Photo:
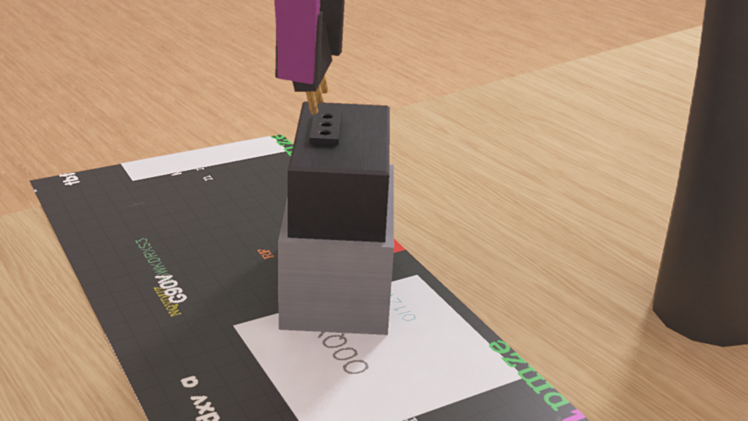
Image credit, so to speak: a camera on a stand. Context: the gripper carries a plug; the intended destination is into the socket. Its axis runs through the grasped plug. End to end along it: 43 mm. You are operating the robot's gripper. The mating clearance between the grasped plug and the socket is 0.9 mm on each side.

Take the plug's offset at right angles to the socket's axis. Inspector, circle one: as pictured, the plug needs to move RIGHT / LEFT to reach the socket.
Right

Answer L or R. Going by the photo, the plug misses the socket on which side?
L

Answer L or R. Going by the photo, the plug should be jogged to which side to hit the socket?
R

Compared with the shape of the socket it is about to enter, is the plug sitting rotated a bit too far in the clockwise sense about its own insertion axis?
Yes

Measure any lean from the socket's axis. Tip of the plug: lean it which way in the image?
Left

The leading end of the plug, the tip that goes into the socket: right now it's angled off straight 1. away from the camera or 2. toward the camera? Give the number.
1
